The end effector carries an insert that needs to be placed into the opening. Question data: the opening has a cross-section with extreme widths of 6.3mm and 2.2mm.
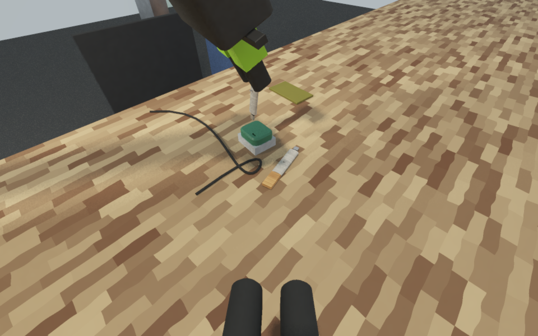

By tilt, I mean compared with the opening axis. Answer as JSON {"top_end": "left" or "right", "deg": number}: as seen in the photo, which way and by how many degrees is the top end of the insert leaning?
{"top_end": "right", "deg": 7}

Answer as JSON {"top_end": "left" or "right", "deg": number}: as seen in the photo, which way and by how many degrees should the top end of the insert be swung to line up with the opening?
{"top_end": "left", "deg": 7}
